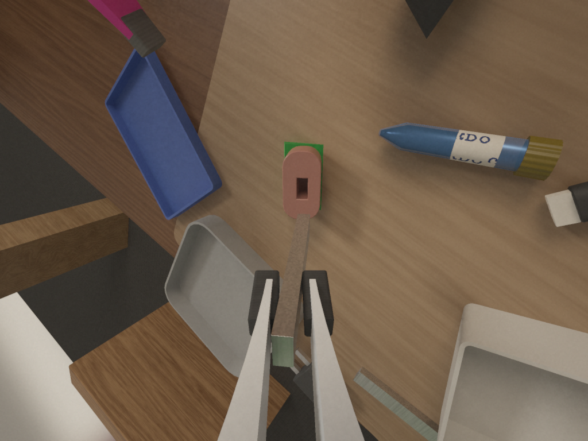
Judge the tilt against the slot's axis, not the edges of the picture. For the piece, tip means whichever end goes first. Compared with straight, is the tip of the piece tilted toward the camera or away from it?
The tip is tilted 5.3° toward the camera.
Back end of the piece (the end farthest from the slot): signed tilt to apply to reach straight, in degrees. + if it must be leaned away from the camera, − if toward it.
-5.3°
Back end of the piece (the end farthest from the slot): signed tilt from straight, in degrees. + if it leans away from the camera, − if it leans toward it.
5.3°
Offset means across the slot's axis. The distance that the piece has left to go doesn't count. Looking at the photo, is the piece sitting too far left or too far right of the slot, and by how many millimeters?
Too far right, 5.1 mm
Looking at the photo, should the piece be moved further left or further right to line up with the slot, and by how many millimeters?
Further left, 5.1 mm
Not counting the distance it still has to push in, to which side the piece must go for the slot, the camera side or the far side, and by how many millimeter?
To the camera side, 9.9 mm.
